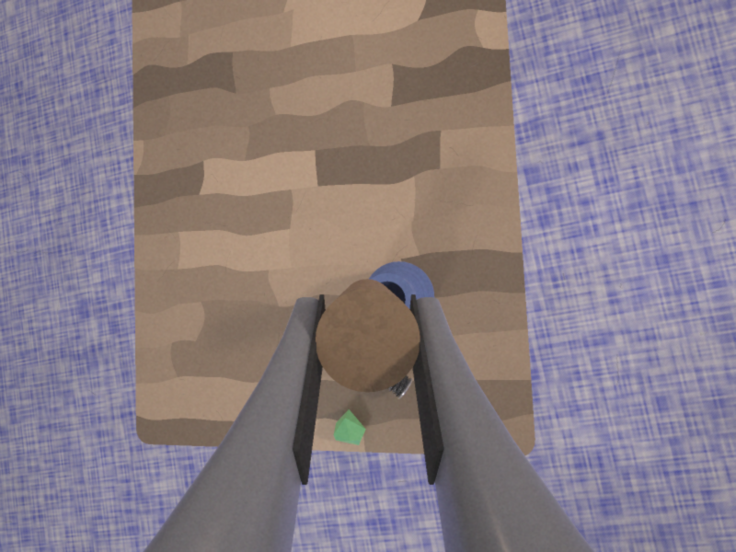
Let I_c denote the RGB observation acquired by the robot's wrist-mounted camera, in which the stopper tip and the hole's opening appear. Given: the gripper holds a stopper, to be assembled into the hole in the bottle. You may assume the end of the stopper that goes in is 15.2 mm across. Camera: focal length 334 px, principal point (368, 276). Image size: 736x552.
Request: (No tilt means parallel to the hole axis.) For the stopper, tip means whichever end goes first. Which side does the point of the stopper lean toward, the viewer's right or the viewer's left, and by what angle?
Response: The viewer's left, 10°

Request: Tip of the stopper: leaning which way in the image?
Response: Left

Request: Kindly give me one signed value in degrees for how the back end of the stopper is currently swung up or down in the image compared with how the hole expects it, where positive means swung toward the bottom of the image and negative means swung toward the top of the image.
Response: +5°

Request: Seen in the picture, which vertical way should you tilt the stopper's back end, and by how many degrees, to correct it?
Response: Up, 5°

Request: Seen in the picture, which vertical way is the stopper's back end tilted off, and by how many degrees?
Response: Down, 5°
